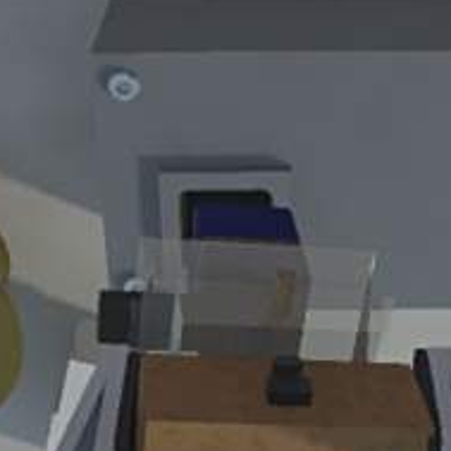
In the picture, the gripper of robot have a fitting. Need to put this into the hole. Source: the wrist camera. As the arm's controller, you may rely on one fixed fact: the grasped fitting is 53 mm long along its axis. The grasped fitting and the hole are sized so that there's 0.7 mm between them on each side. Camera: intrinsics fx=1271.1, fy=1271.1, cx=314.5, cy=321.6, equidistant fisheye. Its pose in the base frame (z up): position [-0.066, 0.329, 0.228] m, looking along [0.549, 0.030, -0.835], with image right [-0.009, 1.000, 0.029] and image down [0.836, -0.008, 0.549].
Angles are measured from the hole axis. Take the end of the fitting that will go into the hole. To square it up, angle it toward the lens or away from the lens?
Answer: Toward the lens
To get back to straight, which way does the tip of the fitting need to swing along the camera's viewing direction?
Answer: Toward the camera
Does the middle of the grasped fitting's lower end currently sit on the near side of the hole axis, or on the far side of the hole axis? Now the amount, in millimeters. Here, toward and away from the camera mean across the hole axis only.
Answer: Near side, 14.0 mm
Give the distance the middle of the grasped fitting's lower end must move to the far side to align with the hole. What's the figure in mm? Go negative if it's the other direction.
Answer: 14.0
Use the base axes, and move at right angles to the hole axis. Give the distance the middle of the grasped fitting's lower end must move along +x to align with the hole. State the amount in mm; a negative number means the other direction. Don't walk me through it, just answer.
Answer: 13.8
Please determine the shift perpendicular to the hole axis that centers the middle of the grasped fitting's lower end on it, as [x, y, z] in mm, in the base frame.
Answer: [13.8, -3.0, 0.0]
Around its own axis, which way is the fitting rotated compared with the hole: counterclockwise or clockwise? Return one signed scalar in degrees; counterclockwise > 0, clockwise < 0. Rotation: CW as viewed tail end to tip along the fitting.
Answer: -8
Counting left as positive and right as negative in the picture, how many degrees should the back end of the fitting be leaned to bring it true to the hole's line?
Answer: 7°
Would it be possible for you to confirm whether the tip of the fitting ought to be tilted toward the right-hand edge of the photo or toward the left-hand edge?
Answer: It ought to be tilted toward the right-hand edge.
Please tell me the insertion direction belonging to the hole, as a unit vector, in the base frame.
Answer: [0.00, 0.00, -1.00]
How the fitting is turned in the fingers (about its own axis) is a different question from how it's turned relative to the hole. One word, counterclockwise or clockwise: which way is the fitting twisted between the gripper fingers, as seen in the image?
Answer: clockwise
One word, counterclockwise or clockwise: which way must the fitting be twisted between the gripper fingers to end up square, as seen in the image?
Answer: counterclockwise
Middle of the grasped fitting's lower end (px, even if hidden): (238, 245)
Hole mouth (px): (226, 230)
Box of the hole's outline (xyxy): [179, 190, 271, 270]
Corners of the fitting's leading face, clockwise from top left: (197, 202), (289, 207), (276, 286), (188, 282)
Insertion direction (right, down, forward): [-0.03, -0.55, 0.84]
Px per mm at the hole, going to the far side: 5.0
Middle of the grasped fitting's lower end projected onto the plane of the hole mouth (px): (242, 159)
